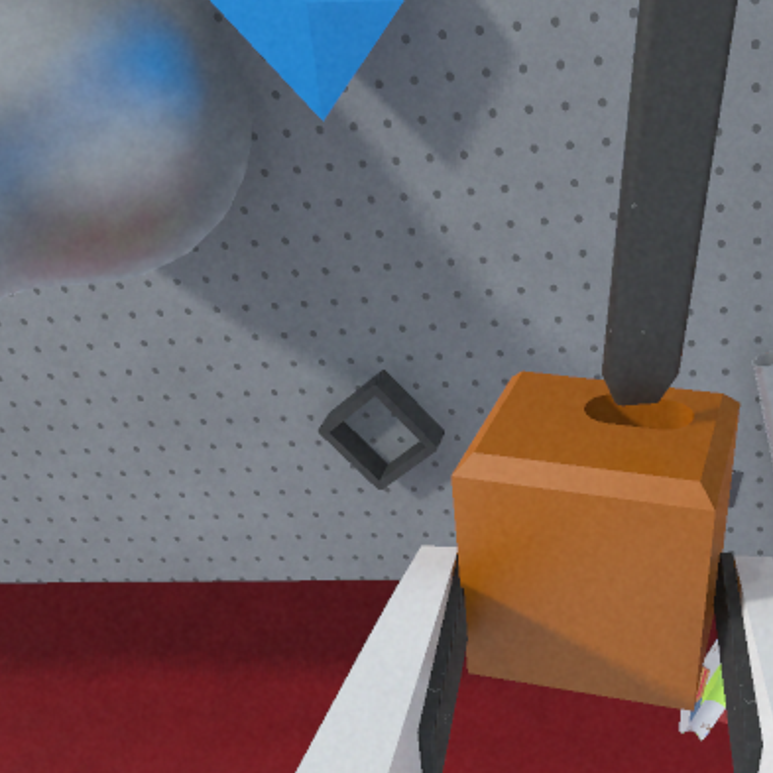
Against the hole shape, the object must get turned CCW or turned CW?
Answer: CW
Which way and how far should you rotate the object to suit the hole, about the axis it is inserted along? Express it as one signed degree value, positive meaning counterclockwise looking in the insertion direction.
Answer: -29°
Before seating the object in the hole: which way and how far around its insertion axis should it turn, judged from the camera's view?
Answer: clockwise 29°
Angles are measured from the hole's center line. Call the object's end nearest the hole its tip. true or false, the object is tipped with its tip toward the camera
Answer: false
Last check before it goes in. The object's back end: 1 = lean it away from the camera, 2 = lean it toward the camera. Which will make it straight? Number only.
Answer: 1
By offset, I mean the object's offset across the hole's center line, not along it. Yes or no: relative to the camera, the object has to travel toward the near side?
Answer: No
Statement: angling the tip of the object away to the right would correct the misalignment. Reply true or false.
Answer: true
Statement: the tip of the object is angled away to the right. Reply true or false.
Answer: false
